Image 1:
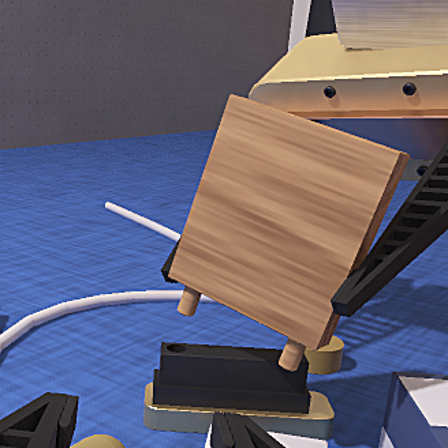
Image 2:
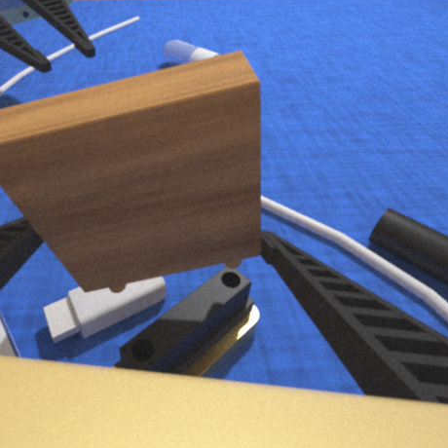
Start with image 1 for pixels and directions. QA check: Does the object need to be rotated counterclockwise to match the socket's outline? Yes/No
Yes

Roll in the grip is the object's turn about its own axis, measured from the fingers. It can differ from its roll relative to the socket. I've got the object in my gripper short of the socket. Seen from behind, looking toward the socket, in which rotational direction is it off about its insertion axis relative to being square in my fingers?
Counter-clockwise

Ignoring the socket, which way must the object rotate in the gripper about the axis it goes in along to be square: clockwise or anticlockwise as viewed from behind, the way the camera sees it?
clockwise

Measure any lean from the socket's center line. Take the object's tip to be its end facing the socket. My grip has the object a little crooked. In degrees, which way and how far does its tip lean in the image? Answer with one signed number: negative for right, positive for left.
14.0°

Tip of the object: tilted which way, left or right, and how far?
14.0° to the left

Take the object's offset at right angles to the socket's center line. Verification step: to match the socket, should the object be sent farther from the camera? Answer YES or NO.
YES

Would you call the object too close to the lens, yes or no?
Yes
